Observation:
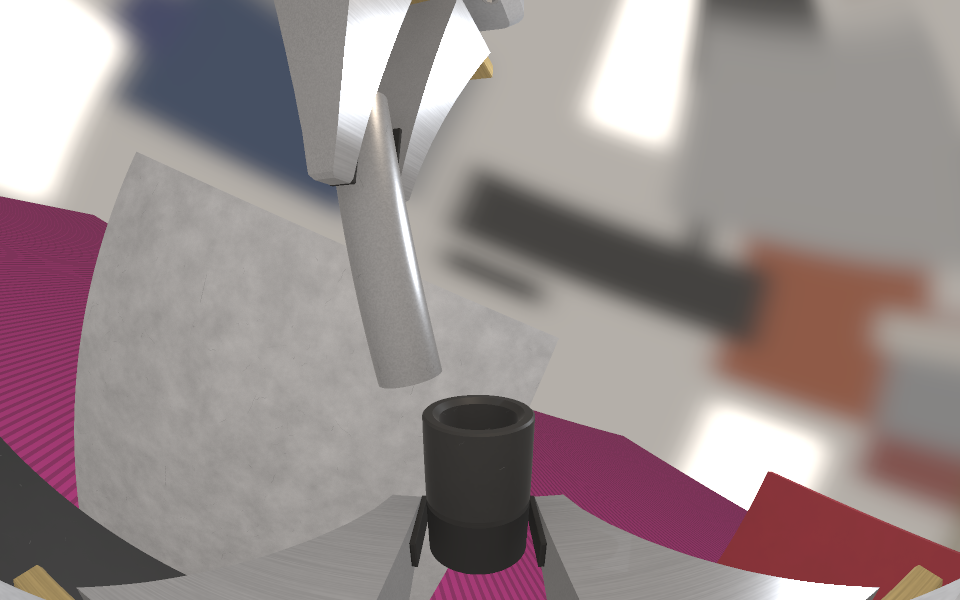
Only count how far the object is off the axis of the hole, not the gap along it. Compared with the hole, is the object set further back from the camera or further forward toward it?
Further back

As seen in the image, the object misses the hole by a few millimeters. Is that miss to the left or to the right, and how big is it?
To the left, 13 mm

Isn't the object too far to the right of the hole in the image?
No

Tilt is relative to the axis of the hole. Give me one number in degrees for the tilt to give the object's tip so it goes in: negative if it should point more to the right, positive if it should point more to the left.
+12°

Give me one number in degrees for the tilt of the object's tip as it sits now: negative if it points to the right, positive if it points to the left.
-12°
